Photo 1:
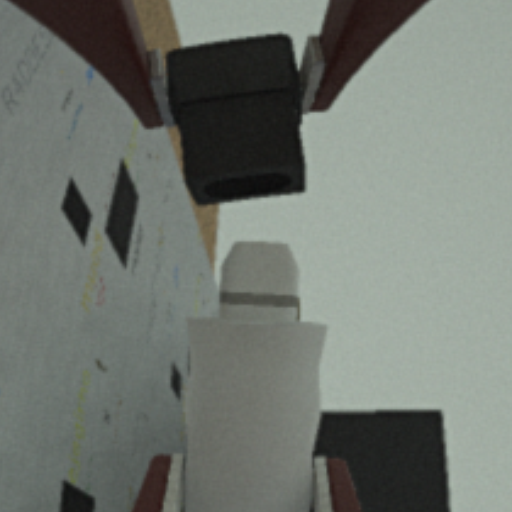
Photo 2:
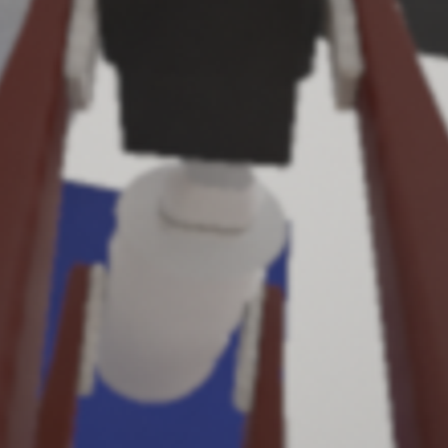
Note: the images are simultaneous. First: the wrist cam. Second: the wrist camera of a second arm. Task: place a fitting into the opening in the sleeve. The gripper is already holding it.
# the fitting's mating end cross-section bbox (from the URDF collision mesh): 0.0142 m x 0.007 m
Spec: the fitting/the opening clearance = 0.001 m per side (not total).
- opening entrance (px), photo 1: [247, 185]
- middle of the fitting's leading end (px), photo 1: [261, 242]
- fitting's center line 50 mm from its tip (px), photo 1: [247, 503]
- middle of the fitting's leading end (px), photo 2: [219, 173]
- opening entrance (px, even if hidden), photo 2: [211, 122]
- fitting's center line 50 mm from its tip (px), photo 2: [171, 303]
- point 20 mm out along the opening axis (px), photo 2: [209, 221]
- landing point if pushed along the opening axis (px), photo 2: [221, 115]
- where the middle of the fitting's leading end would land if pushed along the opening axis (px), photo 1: [254, 187]

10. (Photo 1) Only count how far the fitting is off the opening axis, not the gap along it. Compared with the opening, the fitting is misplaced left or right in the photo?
Right

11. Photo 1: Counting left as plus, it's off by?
-1 mm

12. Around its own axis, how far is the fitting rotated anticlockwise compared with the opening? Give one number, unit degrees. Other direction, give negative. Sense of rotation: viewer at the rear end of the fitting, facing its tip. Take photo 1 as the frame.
-4

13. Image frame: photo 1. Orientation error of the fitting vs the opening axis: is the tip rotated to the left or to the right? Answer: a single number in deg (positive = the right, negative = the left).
10

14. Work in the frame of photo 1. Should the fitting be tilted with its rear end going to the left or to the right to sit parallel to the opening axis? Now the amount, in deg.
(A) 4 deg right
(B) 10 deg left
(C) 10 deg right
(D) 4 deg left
C

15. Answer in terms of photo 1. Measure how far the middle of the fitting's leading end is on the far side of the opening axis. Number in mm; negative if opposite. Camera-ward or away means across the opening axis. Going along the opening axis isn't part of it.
1

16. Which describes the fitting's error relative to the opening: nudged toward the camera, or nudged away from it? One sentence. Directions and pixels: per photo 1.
It's nudged away from the camera.

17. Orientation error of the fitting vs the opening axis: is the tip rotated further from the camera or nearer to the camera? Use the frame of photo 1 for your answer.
nearer

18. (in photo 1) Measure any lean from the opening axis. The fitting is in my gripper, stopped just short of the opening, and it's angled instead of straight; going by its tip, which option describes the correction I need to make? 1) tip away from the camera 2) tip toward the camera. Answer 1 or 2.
1

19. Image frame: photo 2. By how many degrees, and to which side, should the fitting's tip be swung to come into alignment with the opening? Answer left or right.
9 degrees, left

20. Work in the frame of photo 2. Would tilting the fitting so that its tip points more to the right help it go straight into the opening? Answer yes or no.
no

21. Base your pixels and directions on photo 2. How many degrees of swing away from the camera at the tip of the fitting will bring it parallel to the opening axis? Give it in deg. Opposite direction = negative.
13

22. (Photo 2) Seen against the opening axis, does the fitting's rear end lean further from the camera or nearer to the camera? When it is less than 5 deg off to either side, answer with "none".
further
